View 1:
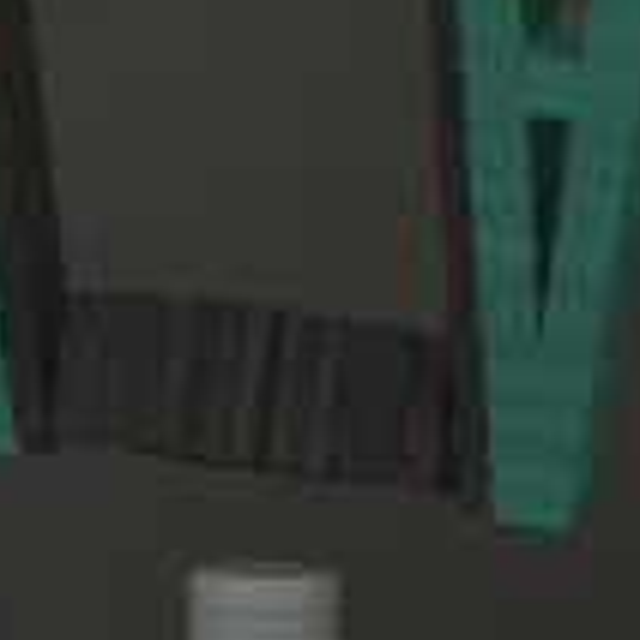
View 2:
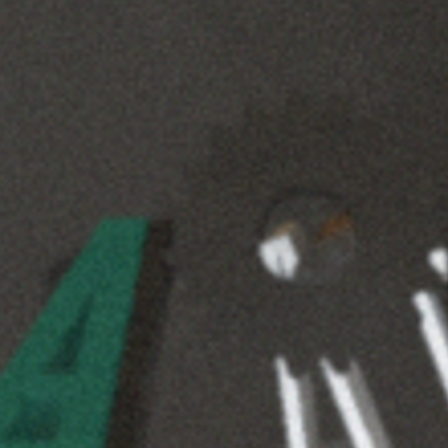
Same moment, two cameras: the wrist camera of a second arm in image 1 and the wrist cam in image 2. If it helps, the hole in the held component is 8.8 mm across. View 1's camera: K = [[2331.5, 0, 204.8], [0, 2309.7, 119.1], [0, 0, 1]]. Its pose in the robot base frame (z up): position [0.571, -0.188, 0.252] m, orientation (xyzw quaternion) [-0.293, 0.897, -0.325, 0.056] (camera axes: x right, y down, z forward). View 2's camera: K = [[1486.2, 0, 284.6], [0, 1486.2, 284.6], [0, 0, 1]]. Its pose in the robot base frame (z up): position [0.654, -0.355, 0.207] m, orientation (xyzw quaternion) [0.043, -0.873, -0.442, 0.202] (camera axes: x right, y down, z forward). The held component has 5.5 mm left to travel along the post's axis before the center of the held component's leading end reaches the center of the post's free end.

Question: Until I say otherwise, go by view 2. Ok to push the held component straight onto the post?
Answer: No. Tilt the held component's rear end 5.7° to the left and 7.6° toward the bottom of the picture, pivoting on its leading end. Move the held component 1.8 mm to the right and 4.4 mm toward the bottom of the picture. Then guide it straight on.
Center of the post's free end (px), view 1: (263,570)
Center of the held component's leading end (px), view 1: (261,467)
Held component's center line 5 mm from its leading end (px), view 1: (272,384)
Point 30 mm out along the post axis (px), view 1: (262,52)
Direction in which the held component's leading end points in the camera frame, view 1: [-0.14, 0.98, -0.17]
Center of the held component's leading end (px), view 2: (308,241)
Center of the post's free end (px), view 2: (333,284)
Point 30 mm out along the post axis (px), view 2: (295,317)
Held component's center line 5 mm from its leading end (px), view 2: (308,237)
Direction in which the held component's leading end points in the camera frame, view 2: [0.03, 0.04, 1.00]
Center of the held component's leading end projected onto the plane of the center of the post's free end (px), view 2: (315,238)
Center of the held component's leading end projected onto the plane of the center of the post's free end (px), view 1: (261,561)

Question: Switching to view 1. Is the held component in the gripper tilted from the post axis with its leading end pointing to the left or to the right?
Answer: Left

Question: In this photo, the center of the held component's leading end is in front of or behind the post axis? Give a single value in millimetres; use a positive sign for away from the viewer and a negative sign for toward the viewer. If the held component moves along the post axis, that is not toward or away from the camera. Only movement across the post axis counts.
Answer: 4.8

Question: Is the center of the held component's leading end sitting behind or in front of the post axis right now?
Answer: Behind
